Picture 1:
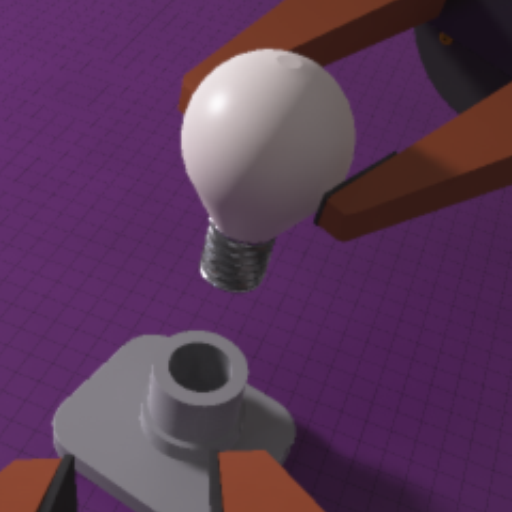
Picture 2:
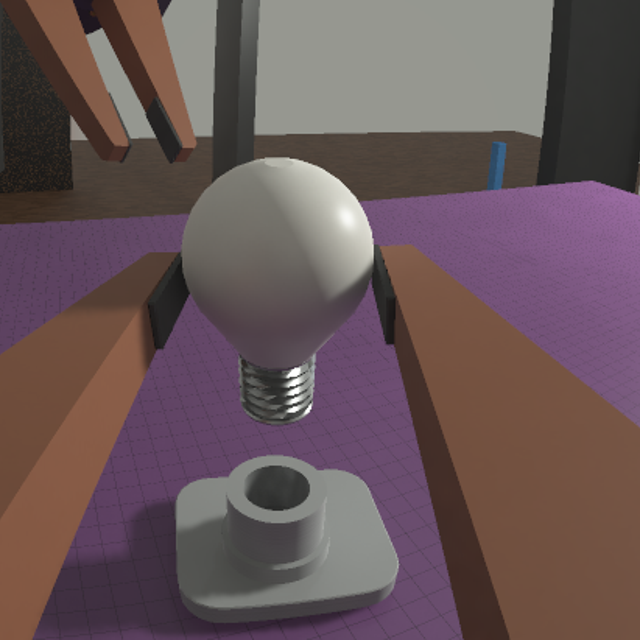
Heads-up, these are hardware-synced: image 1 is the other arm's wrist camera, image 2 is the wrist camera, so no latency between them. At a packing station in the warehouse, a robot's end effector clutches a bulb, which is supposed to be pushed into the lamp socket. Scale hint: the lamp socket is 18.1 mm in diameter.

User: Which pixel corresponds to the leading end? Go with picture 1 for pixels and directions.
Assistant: [231, 272]
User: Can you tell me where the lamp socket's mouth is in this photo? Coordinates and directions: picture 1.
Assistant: [200, 366]
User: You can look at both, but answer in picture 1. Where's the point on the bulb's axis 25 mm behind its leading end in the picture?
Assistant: [253, 192]
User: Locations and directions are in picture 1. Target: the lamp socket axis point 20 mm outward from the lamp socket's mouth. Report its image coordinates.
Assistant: [208, 318]
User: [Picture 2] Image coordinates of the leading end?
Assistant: [276, 403]
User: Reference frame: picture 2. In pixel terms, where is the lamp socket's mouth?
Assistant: [276, 487]
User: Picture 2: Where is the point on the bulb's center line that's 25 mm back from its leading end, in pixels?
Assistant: [277, 313]
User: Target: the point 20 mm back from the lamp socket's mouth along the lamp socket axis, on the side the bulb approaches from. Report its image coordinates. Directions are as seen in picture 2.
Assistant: [277, 432]
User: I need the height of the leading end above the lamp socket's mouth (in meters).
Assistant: 0.0336
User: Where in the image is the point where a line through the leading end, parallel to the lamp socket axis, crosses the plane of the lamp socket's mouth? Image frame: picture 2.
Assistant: [275, 501]
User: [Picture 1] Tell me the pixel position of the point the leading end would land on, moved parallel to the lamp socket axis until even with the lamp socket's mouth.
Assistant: [215, 356]
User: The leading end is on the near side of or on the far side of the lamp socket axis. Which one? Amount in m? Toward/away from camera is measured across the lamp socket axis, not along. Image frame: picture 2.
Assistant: 0.0058 m to the near side
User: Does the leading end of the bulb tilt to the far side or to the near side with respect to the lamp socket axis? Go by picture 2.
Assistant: far side
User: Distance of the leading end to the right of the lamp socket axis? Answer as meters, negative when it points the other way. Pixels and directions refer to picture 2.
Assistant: -0.0003
